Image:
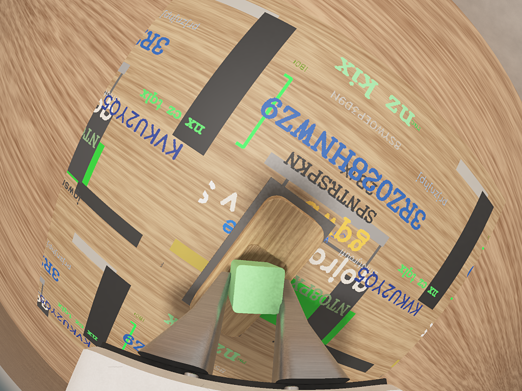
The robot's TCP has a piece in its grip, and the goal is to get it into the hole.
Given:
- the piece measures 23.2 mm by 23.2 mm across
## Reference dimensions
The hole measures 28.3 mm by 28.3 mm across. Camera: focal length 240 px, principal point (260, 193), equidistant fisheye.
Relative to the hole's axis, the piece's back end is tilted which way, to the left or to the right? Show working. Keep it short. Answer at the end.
Leading end at (249, 280)
20 mm back along its center line: (255, 287)
If it were straight, that would be at (246, 297)
The difference has a component of 7.7 px to the right
At about 2.0 px/mm, that's 7.7 / 2.0 = 3.8 mm
Its back end leans asin(3.8 / 20) = 11° that way, so its leading end points to the left
Answer: Right

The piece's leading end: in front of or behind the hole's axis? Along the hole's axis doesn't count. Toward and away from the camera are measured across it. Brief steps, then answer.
Leading end at (249, 280), hole at (257, 272)
Gap along the axis ≈ 7.0 mm
Pushed straight in, it lands at (250, 275)
Its miss has a component of 3.6 px away from the viewer
Scale that way ≈ 1.46 px/mm
Offset = 3.6 / 1.46 = 2.5 mm
Answer: Behind

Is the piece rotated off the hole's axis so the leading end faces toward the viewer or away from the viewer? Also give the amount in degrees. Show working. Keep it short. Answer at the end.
Leading end at (249, 280)
20 mm back along its center line: (255, 287)
If it were straight, that would be at (246, 297)
The difference has a component of 10.4 px toward the viewer
At about 1.68 px/mm, that's 10.4 / 1.68 = 6.2 mm
Its back end leans asin(6.2 / 20) = 18° that way, so its leading end points away from the viewer
Answer: 18° away

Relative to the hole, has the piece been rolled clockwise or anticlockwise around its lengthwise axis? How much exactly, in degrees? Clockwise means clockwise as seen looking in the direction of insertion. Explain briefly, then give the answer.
Across its leading end, its midline runs from (247, 299) to (251, 260)
Matched to the hole, that would run from (238, 296) to (260, 264)
So it's rolled about 29° anticlockwise
Answer: 29° anticlockwise

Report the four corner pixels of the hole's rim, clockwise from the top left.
(252, 241), (290, 268), (262, 300), (225, 276)

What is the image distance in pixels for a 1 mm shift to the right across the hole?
1.7

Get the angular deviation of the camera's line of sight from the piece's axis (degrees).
13

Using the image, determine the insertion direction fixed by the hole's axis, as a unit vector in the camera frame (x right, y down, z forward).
[0.03, -0.10, 0.99]

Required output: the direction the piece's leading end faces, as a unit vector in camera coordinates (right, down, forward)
[-0.20, 0.19, 0.96]

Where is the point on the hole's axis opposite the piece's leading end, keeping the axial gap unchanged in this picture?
(257, 277)

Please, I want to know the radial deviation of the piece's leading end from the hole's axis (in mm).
4.8
